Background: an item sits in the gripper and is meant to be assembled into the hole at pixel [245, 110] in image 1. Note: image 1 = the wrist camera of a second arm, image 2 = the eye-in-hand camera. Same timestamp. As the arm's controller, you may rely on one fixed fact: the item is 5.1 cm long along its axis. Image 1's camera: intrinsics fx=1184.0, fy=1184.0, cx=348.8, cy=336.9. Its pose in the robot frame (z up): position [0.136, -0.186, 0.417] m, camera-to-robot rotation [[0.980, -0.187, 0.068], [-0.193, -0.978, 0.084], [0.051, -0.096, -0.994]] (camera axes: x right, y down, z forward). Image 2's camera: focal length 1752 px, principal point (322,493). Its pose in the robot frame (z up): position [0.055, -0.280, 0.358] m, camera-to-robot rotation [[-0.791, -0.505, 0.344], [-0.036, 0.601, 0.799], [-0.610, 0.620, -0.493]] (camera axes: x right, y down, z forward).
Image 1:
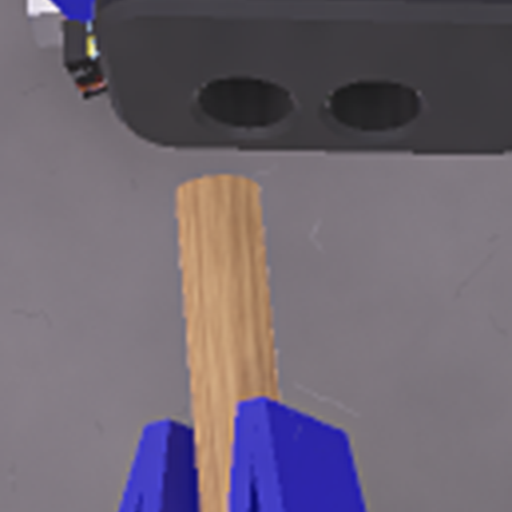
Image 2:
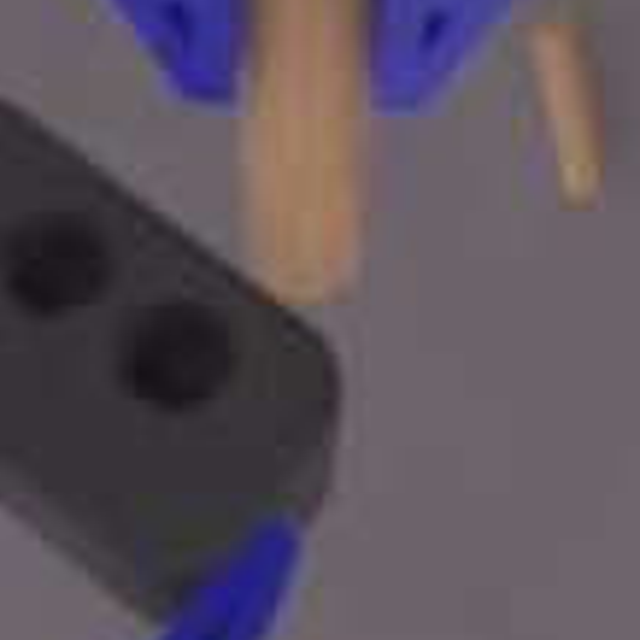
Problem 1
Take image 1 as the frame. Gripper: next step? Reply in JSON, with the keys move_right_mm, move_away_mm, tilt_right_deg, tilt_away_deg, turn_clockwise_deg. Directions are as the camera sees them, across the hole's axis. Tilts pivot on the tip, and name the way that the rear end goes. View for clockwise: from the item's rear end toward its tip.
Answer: {"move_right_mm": 3.0, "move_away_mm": -16.0, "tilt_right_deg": -8, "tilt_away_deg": -8, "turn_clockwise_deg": 0}
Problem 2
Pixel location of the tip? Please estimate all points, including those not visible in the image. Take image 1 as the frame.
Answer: (217,191)
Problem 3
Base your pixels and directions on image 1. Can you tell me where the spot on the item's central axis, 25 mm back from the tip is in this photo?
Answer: (232,365)
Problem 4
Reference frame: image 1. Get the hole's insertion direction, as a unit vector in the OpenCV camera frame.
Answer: [0.01, -0.92, 0.38]
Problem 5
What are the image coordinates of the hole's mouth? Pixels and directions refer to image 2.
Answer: (175,348)
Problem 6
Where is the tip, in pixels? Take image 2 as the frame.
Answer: (303,254)
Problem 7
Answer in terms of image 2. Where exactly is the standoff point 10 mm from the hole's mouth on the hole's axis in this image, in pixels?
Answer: (170,312)
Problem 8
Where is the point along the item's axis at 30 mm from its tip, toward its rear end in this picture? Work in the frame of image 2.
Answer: (307,59)
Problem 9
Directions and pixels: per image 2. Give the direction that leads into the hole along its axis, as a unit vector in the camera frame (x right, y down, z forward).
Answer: [-0.02, 0.27, 0.96]
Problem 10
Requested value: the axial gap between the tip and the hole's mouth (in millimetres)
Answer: 3.2 mm
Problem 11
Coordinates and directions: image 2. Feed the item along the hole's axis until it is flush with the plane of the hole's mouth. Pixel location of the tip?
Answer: (303,266)
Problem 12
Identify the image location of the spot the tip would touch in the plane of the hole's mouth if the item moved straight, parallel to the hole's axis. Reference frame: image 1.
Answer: (218,171)
